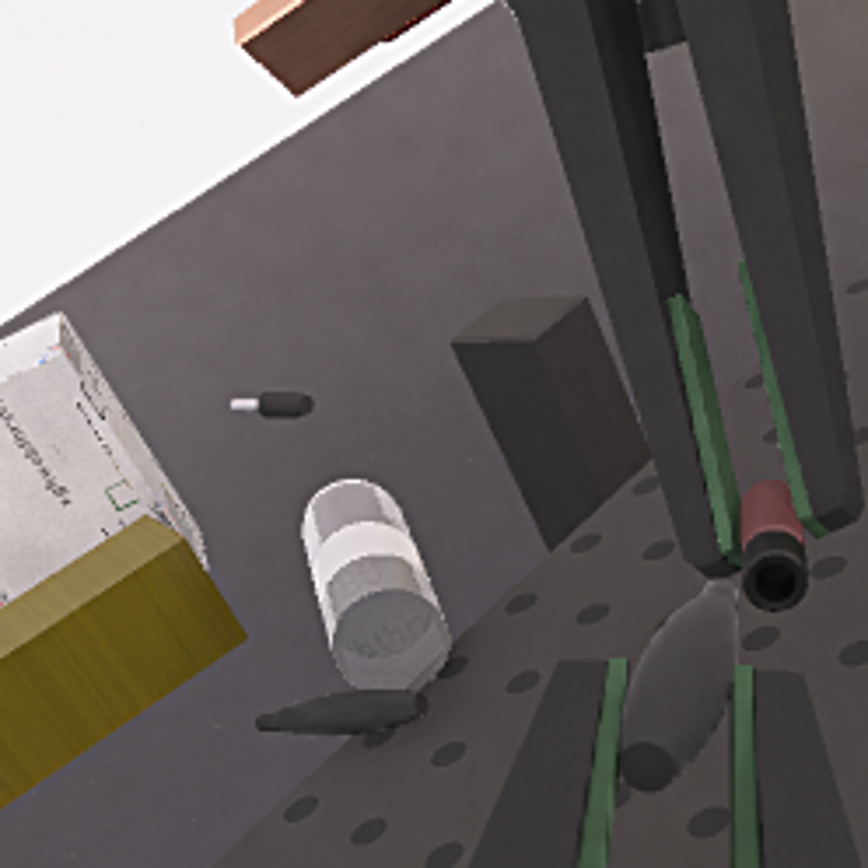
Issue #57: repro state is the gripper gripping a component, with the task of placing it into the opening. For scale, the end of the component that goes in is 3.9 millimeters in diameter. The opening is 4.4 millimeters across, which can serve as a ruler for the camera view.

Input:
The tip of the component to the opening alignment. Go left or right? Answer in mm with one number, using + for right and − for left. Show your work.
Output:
Leading end at (720, 595), opening at (775, 582)
Gap along the axis ≈ 2.5 mm
Pushed straight in, it lands at (720, 586)
Its miss has a component of 54.6 px left
Scale that way ≈ 9.55 px/mm
Offset = 54.6 / 9.55 = 5.7 mm
=> +5.7
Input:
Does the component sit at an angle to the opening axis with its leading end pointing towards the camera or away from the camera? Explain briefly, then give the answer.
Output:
Leading end at (720, 595)
30 mm back along its center line: (669, 714)
If it were straight, that would be at (719, 731)
The difference has a component of 16.9 px towards the camera
At about 10.17 px/mm, that's 16.9 / 10.17 = 1.7 mm
Its rear end leans asin(1.7 / 30) = 3° that way, so its leading end points away from the camera
=> Away
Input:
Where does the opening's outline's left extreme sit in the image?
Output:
(754, 583)
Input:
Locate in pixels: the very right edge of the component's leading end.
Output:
(739, 596)
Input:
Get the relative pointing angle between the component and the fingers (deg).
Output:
9°
